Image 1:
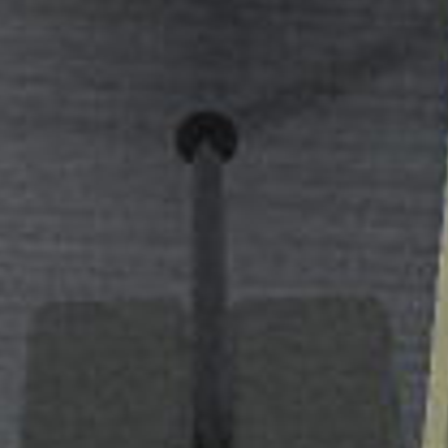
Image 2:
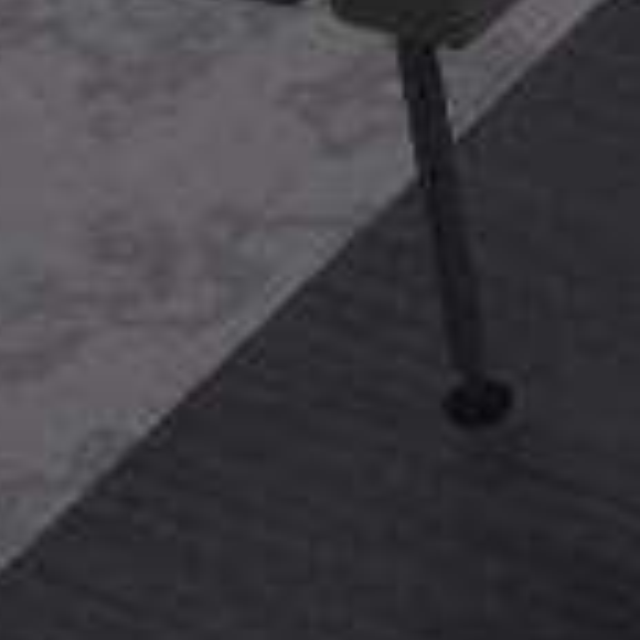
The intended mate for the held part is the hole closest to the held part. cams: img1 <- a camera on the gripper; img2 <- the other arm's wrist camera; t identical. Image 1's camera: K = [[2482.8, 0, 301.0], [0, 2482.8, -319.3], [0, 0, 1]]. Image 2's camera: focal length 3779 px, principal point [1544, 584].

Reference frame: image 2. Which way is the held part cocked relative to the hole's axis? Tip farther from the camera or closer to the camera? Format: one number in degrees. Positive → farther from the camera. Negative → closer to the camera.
-5
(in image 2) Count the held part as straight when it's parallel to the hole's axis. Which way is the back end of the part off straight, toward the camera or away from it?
Away from the camera, by 5°.
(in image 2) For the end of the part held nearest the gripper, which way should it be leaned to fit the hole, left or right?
left
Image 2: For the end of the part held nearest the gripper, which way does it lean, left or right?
right
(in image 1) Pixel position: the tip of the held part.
[206, 141]
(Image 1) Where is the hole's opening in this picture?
[206, 140]
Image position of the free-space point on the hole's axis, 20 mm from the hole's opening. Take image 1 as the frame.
[201, 279]
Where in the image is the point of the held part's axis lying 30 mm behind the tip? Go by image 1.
[210, 419]
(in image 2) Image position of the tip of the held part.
[477, 401]
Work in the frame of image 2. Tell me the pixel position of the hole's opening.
[478, 403]
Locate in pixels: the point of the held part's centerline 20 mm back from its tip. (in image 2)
[428, 116]
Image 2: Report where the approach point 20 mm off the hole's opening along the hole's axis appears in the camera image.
[414, 141]
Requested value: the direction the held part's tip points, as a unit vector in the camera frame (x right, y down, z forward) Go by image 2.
[-0.04, 0.77, 0.64]
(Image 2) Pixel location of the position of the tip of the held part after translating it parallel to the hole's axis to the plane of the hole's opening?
[478, 403]
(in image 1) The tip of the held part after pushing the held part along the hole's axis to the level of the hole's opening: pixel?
[206, 140]
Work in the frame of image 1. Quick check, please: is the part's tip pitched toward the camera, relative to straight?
Yes
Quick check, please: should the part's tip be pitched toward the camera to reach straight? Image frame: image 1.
No
